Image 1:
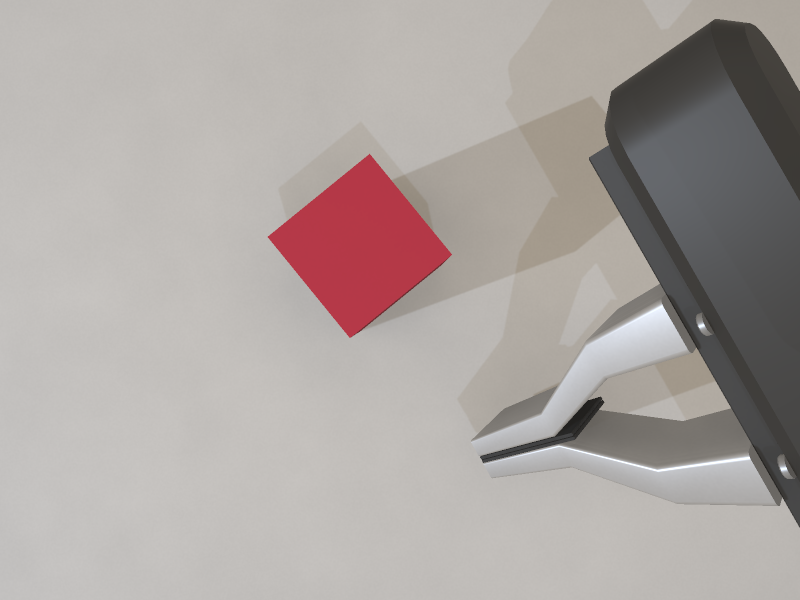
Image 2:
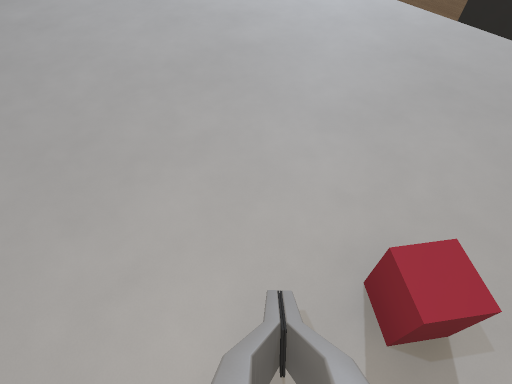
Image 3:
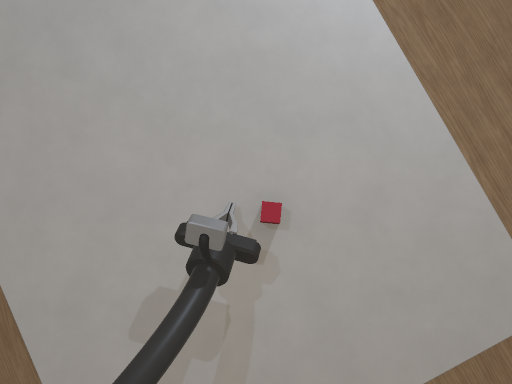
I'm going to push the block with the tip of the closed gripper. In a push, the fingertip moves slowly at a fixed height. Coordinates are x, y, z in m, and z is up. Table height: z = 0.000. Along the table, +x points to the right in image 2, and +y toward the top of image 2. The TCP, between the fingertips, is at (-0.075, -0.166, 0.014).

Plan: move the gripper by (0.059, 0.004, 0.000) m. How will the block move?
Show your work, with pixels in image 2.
The push goes from (279, 309) to (391, 301).
In image 2, it goes mostly right.
The center of mass is at (420, 294). Projected to the push's height, it's at (414, 299).
The push's line passes through the center of mass.
Pushing right, through the center of mass, slides it with almost no turn.
Answer: It slides along with almost no turn.

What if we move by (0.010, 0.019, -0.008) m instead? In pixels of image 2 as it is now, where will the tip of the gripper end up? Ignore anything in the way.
(293, 279)
